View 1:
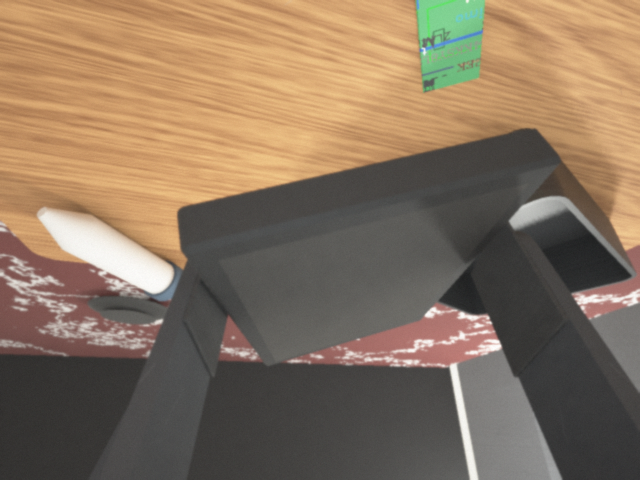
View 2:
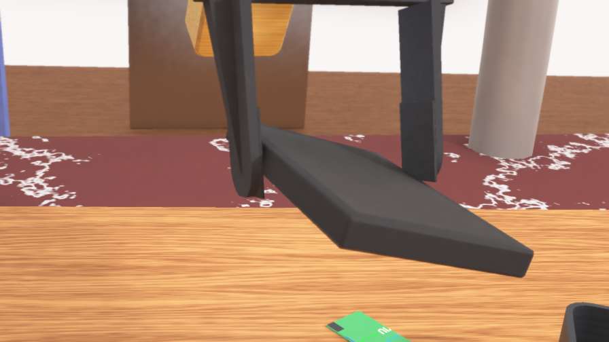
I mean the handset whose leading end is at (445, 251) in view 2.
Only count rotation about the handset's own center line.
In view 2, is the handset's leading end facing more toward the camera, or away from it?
toward
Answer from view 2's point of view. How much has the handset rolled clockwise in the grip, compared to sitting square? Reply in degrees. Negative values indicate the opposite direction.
16.2
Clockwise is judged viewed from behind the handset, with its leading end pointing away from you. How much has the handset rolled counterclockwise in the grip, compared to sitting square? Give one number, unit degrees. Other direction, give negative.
16.2
